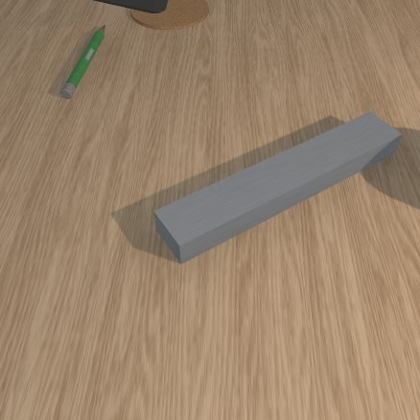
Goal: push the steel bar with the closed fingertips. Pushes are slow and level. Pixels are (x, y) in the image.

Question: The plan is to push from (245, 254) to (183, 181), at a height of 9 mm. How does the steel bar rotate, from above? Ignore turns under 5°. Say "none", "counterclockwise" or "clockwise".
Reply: clockwise
